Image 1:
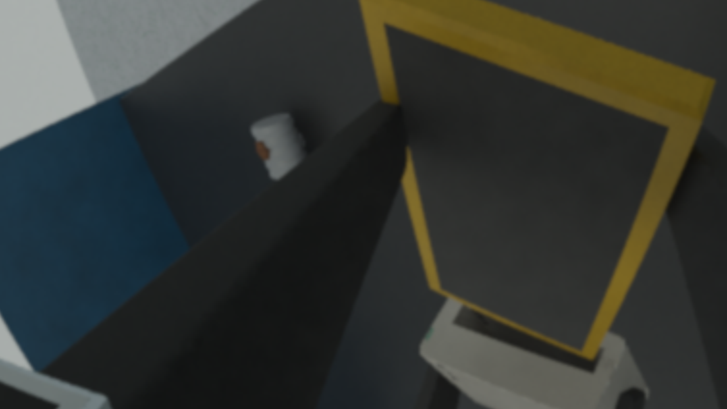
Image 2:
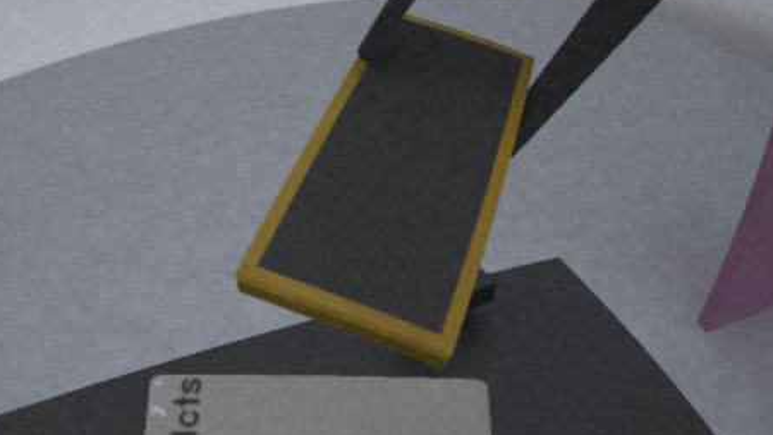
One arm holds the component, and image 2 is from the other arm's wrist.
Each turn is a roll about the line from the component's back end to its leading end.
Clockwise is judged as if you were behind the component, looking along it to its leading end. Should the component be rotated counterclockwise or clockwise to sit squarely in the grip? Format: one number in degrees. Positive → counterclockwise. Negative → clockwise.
22

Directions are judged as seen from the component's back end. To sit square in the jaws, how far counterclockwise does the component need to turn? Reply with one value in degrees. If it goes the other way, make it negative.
22

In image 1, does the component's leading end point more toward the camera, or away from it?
away
